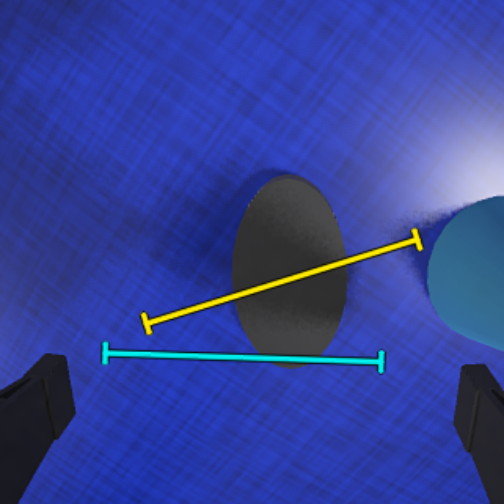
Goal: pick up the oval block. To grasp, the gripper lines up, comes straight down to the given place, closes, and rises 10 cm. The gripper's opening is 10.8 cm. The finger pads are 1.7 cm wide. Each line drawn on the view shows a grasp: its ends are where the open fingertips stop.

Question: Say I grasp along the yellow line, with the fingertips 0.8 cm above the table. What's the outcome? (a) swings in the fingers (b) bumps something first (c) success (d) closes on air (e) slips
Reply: c
